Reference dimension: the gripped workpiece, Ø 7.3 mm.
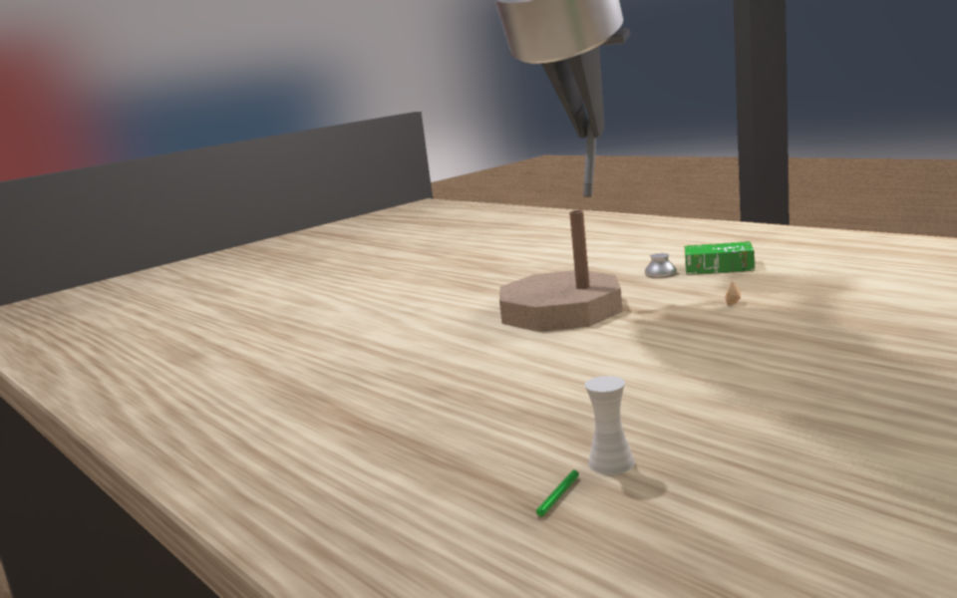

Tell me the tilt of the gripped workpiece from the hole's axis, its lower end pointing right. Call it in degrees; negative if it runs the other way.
-9

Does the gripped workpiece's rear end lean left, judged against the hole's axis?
No

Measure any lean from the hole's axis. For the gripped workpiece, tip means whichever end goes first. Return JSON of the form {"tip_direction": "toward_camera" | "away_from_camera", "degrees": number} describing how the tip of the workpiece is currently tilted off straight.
{"tip_direction": "toward_camera", "degrees": 16}

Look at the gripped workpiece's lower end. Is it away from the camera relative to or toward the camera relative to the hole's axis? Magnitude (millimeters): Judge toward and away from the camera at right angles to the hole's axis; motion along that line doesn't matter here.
Unclear from this view: somewhere between 5 mm toward and 13 mm away. I'd look again from closer, or from another side.

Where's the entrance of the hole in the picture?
[576, 211]

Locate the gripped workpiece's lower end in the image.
[587, 196]

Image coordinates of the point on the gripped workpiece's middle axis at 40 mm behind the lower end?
[591, 146]

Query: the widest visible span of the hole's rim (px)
10 px

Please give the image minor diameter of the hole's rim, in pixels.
2 px

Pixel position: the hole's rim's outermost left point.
[571, 211]

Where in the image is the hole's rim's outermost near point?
[576, 212]

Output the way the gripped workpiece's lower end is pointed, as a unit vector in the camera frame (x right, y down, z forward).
[-0.06, 1.00, 0.02]

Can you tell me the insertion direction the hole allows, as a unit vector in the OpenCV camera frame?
[0.12, 0.95, 0.28]

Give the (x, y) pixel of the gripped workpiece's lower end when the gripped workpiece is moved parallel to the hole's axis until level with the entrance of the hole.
[588, 209]
